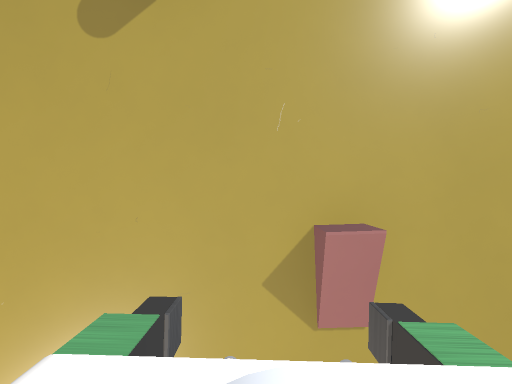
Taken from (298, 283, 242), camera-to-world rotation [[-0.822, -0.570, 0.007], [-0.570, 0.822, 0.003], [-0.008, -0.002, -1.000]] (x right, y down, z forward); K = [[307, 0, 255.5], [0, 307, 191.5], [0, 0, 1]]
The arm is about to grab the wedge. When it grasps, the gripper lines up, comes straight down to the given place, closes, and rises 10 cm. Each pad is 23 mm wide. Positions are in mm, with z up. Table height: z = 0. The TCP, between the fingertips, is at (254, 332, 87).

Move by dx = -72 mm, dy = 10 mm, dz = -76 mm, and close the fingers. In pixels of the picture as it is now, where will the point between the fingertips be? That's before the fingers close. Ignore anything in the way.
(340, 345)

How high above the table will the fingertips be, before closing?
11 mm

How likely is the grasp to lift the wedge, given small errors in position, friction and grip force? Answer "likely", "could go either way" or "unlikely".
unlikely

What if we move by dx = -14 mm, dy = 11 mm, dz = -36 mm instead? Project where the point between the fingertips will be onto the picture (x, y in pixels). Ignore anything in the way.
(279, 324)

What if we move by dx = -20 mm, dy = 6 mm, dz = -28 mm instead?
(294, 329)

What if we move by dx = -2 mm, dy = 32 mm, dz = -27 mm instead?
(244, 349)

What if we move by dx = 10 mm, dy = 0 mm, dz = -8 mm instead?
(258, 304)

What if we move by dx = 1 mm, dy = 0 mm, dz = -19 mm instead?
(271, 306)

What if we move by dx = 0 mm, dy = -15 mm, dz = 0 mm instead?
(291, 298)
